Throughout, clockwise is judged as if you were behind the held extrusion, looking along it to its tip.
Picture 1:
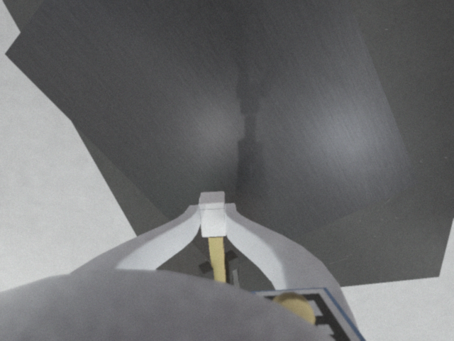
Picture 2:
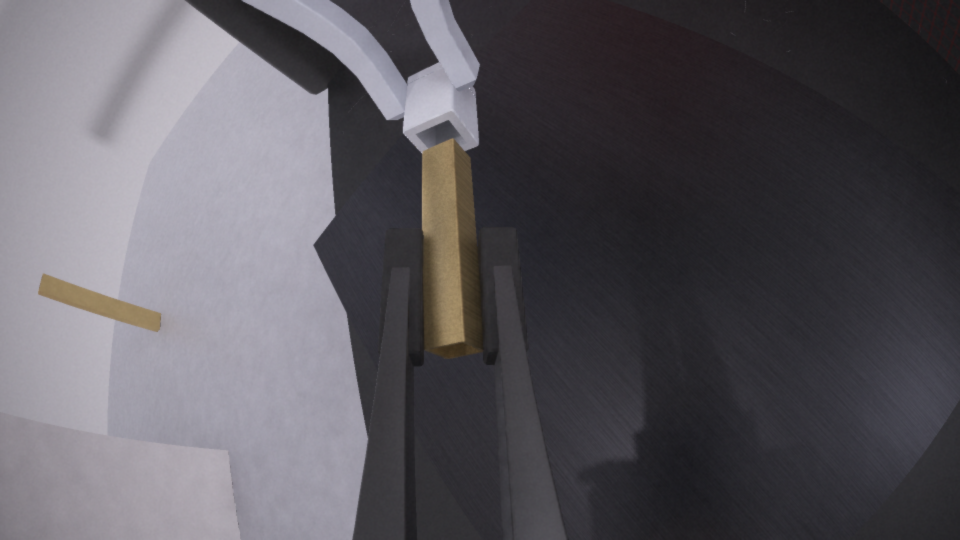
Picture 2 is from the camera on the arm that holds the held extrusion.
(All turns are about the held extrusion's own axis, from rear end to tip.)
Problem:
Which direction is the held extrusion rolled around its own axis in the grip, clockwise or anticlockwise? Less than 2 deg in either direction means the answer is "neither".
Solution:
anticlockwise
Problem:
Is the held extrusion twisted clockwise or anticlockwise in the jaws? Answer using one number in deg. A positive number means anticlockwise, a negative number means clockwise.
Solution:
+30
